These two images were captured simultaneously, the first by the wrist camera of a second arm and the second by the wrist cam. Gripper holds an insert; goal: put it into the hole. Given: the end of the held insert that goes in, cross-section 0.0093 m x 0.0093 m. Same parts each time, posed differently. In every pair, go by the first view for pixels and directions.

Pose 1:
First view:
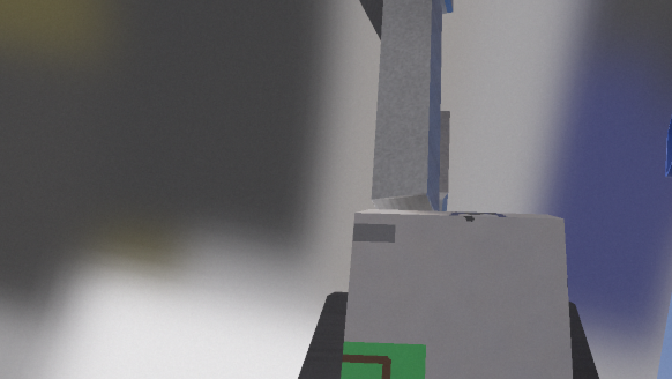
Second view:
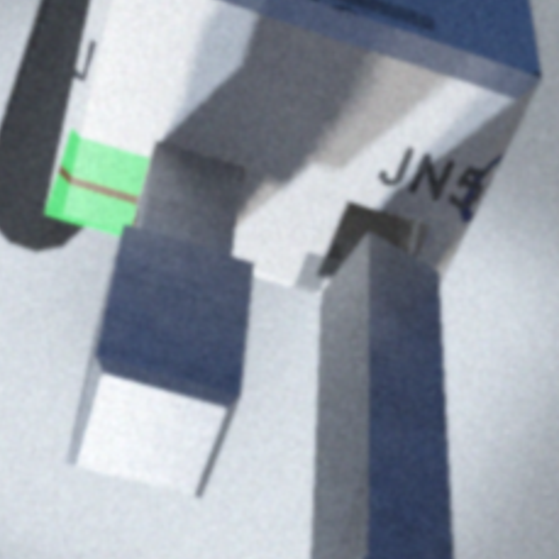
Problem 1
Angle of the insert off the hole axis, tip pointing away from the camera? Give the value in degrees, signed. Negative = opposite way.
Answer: 0.3
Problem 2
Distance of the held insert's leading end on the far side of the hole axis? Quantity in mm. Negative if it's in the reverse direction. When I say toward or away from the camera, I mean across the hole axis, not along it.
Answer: -1.0
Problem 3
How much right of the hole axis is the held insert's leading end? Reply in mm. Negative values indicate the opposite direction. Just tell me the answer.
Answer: -1.2

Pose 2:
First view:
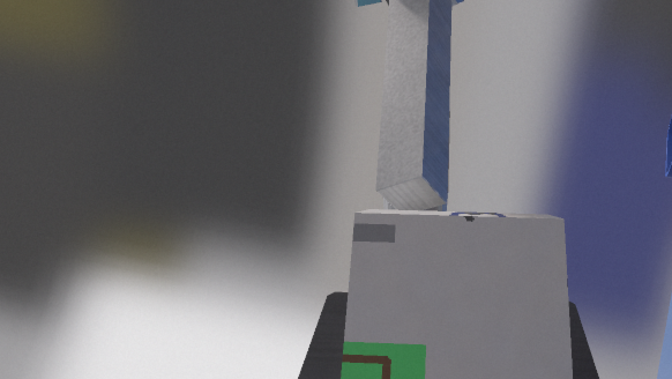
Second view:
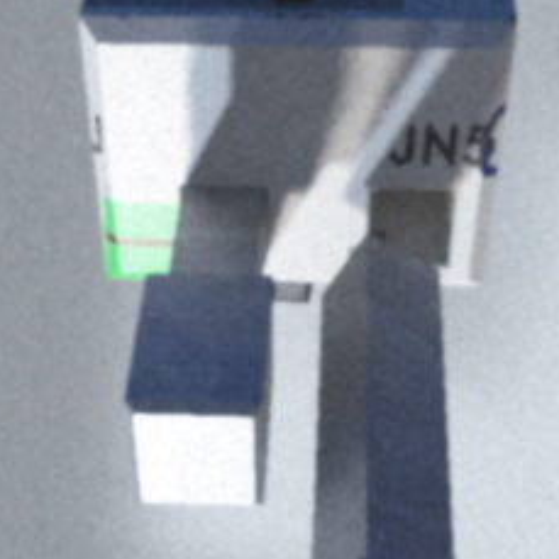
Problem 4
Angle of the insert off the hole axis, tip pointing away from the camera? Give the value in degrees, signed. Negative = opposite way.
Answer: 0.0
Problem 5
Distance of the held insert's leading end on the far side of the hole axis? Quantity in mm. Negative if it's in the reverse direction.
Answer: 3.5
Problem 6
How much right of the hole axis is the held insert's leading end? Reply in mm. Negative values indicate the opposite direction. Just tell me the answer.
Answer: -0.3
